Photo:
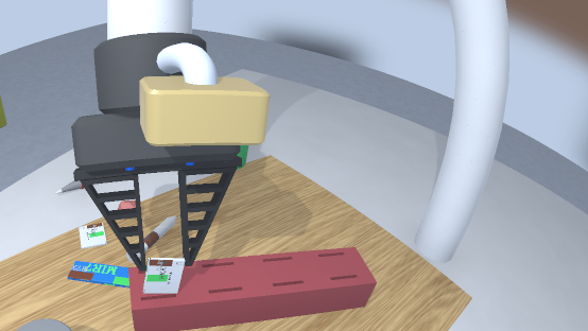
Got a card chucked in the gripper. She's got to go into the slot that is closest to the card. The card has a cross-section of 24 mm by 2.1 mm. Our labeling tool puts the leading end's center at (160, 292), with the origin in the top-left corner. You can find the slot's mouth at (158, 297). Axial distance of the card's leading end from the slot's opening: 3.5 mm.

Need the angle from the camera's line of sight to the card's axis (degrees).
42.9
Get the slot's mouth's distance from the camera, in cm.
27.7 cm
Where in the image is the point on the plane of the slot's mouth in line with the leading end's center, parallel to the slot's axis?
(160, 295)
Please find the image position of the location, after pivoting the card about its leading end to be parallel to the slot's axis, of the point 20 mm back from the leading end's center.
(159, 272)
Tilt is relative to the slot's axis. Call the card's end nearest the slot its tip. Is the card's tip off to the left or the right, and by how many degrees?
The left, 9.2°
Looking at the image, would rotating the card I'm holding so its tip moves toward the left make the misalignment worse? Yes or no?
Yes
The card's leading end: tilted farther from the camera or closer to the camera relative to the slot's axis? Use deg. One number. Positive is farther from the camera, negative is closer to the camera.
0.0
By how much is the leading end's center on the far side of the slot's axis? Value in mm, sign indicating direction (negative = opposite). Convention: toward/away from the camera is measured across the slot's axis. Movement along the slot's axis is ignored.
+1.2
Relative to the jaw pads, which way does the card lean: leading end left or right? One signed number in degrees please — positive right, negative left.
-9.4
